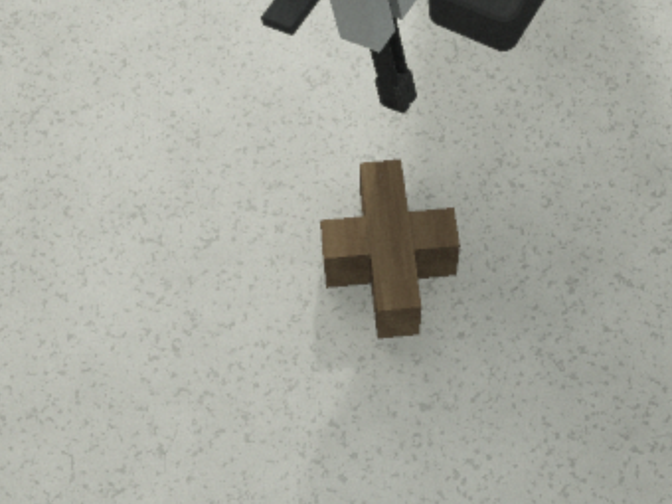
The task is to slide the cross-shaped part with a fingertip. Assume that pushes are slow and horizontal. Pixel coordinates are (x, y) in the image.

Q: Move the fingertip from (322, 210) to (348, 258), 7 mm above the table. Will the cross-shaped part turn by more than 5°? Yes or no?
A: Yes
